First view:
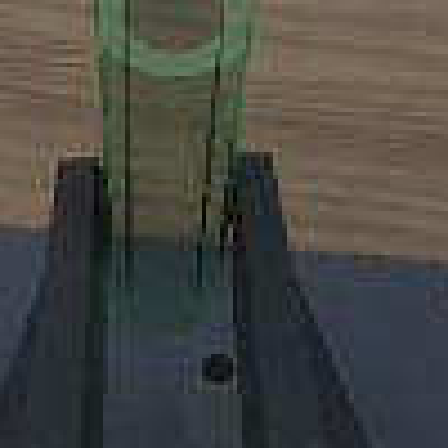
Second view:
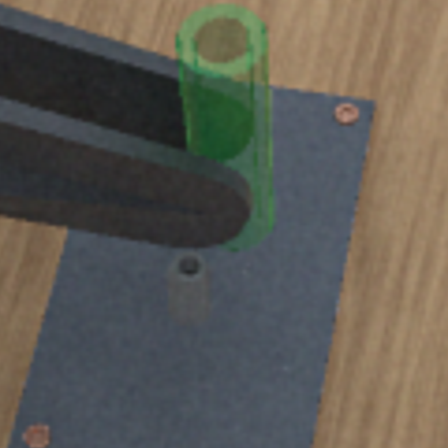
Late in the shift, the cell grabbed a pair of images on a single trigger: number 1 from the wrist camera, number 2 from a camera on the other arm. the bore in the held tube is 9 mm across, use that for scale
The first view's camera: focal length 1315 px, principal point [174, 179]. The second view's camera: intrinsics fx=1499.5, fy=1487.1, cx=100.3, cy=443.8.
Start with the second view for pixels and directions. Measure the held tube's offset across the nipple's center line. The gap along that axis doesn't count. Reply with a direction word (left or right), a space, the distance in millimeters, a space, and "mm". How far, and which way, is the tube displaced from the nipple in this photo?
right 8.6 mm
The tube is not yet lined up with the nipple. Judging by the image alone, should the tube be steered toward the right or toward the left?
Toward the left
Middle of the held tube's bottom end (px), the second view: [235, 219]
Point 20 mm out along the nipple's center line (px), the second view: [188, 205]
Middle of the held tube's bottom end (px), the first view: [163, 282]
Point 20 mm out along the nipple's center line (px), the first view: [220, 283]
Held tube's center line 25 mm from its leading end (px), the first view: [167, 172]
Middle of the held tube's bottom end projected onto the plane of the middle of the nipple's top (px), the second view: [234, 240]
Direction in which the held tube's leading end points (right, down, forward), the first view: [-0.03, 0.53, 0.85]
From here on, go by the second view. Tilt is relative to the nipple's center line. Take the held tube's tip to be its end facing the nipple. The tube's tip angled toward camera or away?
away
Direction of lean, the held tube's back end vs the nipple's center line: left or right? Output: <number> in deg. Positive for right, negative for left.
-4
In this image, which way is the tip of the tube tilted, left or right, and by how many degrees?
Right, 4 degrees
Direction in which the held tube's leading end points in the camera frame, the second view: [0.13, 0.41, 0.90]
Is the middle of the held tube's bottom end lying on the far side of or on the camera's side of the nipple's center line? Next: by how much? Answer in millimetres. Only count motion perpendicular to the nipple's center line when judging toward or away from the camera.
6.0 mm to the far side
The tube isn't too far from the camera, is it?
Yes, it is.
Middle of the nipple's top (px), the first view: [217, 368]
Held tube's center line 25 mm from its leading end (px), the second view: [229, 140]
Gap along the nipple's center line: 7.0 mm
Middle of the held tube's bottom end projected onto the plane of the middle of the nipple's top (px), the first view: [164, 311]
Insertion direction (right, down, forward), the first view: [0.01, 0.59, 0.81]
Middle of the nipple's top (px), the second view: [189, 266]
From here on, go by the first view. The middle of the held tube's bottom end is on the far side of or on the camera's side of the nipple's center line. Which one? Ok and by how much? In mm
8.1 mm to the far side
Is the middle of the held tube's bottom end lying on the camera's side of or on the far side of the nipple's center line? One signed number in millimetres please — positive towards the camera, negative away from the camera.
-8.1
